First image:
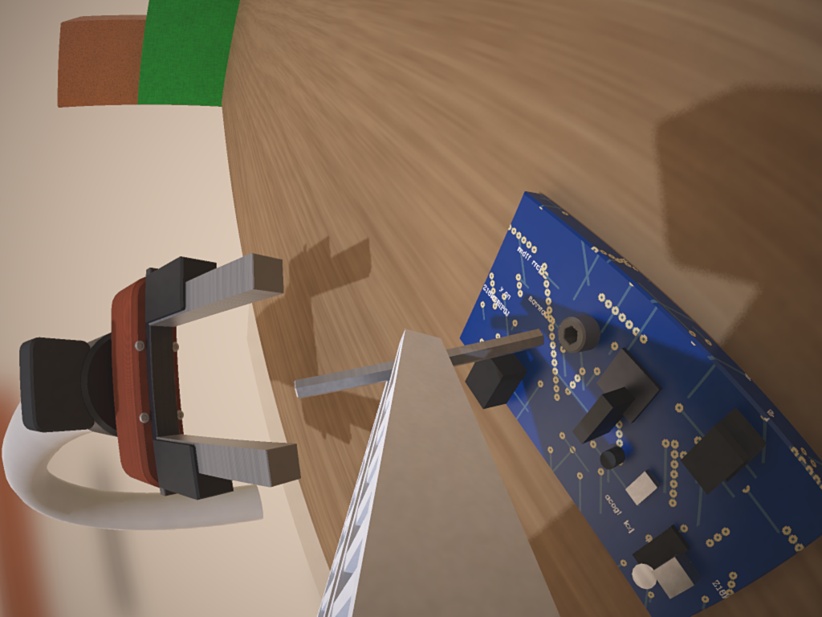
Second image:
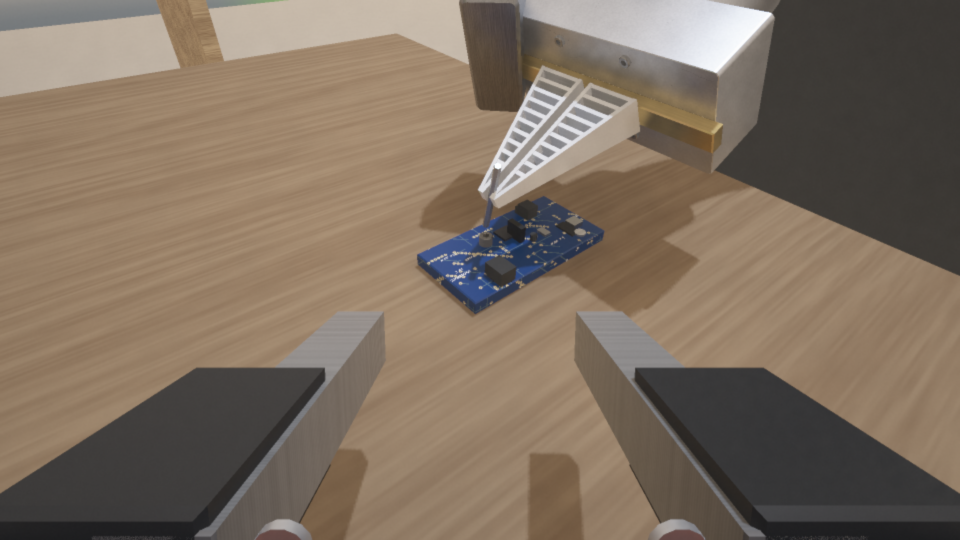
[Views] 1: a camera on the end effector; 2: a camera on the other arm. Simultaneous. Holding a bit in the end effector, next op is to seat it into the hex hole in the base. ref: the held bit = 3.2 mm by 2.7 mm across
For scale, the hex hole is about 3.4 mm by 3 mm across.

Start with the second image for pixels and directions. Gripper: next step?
Swing the bit's back end 5 degrees left and 21 degrees away from the camera, pivoting on its tip. Move the bit 1.3 mm away from the camera. Then push it straight in.
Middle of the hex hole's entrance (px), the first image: [570, 335]
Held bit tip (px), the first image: [540, 337]
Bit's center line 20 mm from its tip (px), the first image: [426, 363]
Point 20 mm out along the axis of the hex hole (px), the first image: [483, 346]
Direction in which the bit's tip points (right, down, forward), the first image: [0.97, -0.19, 0.16]
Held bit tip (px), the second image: [485, 225]
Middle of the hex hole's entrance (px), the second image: [486, 235]
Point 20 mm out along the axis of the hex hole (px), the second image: [487, 198]
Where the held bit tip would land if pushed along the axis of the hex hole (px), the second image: [485, 236]
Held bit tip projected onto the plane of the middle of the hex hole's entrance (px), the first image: [564, 334]
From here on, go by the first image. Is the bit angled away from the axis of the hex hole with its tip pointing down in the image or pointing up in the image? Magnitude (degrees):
Up, 5 degrees
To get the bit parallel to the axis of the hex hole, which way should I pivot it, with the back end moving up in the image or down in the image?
Up
